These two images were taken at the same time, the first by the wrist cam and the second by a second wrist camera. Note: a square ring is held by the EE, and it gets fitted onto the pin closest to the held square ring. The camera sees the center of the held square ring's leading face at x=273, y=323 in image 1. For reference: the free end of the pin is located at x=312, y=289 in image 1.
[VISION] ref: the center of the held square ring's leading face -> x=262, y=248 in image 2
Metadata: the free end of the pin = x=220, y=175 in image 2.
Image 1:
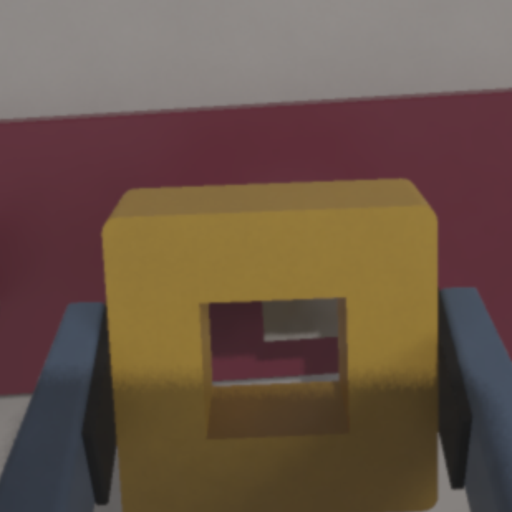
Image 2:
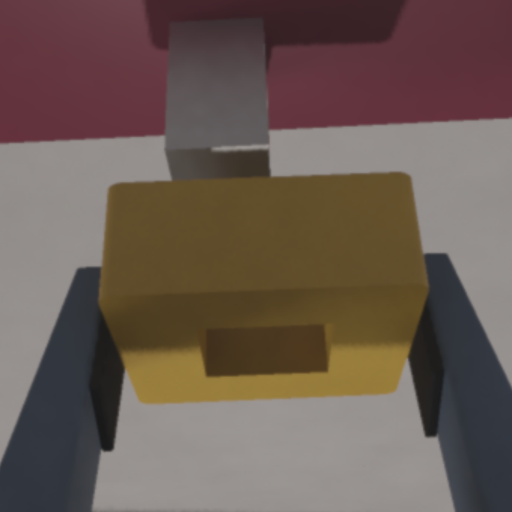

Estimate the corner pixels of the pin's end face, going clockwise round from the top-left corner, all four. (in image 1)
x=258, y=243, x=361, y=237, x=365, y=334, x=264, y=341

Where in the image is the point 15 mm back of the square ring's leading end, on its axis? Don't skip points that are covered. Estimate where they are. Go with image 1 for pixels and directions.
x=275, y=360

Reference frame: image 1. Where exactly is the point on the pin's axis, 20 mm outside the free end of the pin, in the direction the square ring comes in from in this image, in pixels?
x=319, y=331

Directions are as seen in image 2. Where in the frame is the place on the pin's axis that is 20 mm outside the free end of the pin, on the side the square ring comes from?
x=221, y=278

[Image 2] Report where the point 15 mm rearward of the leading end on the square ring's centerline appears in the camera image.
x=265, y=333

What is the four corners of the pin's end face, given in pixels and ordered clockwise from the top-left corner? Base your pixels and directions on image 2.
x=164, y=150, x=268, y=144, x=271, y=198, x=177, y=203

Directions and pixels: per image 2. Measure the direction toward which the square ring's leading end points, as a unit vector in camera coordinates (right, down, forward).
[-0.04, -0.82, 0.57]

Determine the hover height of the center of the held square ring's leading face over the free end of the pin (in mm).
14.9 mm

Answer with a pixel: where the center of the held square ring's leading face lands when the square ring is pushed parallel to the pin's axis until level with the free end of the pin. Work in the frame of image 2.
x=259, y=173

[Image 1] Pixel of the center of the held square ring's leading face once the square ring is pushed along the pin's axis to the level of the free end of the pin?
x=272, y=292

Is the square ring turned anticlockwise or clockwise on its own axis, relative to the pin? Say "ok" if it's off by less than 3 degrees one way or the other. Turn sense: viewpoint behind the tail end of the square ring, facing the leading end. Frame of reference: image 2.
ok

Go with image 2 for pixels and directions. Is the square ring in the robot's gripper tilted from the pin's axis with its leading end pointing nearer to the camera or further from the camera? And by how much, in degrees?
0 degrees

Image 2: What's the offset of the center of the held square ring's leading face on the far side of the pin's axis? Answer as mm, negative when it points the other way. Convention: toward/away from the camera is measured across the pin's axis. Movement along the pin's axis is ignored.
-0.5

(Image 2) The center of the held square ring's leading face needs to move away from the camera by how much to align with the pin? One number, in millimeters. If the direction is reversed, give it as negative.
+0.5

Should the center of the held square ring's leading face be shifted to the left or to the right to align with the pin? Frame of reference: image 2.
Left
